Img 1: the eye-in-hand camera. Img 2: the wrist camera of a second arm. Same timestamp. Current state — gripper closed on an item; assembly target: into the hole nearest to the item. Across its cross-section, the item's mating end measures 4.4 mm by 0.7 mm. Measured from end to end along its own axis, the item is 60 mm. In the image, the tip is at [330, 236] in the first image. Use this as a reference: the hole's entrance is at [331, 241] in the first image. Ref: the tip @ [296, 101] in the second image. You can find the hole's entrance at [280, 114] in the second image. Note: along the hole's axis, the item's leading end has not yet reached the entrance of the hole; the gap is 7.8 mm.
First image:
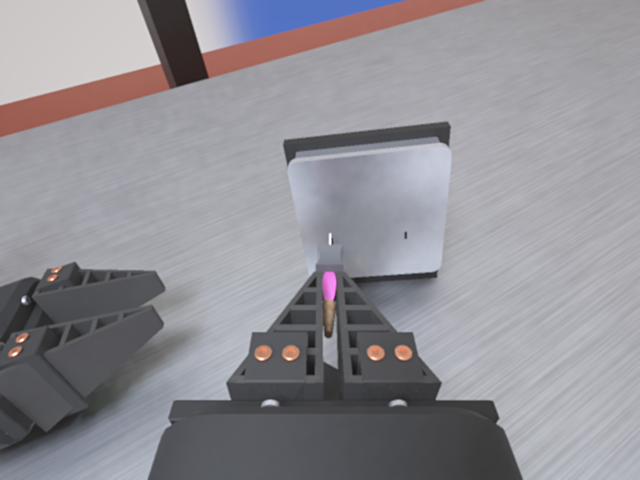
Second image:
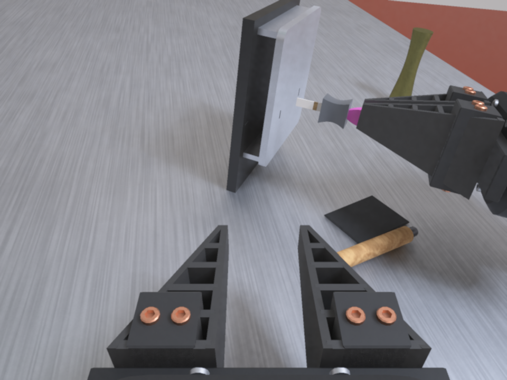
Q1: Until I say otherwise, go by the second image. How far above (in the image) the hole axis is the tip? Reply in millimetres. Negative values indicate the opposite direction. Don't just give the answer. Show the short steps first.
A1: Tip at [296, 101], hole at [280, 114]
Gap along the axis ≈ 7.8 mm
Pushed straight in, it lands at [282, 98]
Its miss has a component of 16.6 px up in the image
Scale that way ≈ 1.86 px/mm
Offset = 16.6 / 1.86 = 8.9 mm
Final answer: 8.9
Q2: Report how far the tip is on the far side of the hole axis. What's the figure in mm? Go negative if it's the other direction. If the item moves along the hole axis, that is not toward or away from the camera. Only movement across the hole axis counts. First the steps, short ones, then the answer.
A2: The second image: tip at [296, 101], hole at [280, 114]
The first image: tip at [330, 236], hole at [331, 241]
Let g be the gap along the axis, d the offset away from the second image's camera, and s the offset downward in the second image
s ≈ -8.9 mm
In the second image it looks 6.7 mm out along the axis: 0.98 g + 0.22 d = 6.7
In the first image it looks -0.9 mm across the axis (right is positive): 0.96 d - 0.3 s = -0.9
Solving: g = 7.7 mm, d = -3.7 mm
Final answer: -3.7
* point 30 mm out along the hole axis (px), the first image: [331, 282]
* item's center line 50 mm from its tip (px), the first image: [328, 314]
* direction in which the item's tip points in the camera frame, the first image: [0.03, -0.62, 0.79]
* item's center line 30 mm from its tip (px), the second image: [351, 114]
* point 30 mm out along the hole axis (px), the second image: [332, 128]
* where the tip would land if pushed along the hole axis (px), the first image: [330, 227]
